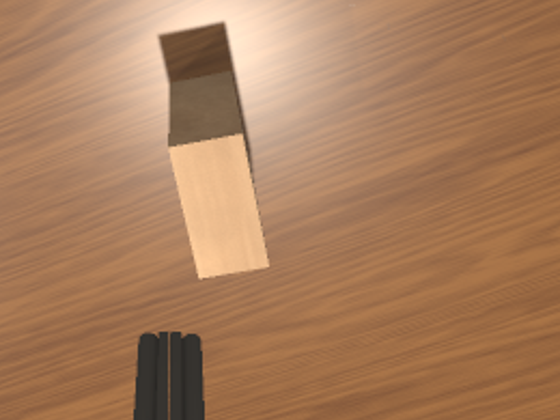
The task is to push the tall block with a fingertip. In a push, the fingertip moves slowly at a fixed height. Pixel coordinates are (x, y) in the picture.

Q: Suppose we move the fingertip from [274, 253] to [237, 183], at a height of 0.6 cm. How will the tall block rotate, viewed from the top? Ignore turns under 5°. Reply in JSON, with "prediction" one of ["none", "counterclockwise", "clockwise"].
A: {"prediction": "none"}
